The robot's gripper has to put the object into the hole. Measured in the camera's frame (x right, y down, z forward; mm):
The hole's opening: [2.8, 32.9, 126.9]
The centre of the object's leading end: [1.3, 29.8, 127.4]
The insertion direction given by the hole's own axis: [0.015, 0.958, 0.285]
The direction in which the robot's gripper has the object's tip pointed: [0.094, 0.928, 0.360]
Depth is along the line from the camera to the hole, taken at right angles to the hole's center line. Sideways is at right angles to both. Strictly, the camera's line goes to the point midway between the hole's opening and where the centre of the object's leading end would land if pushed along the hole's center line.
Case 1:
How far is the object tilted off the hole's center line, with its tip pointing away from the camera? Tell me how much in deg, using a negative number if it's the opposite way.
5
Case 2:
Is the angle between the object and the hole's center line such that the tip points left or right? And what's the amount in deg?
right, 5°
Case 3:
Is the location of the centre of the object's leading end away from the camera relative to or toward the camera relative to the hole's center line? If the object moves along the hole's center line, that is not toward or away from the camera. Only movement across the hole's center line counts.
away
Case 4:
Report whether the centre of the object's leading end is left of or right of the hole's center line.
left
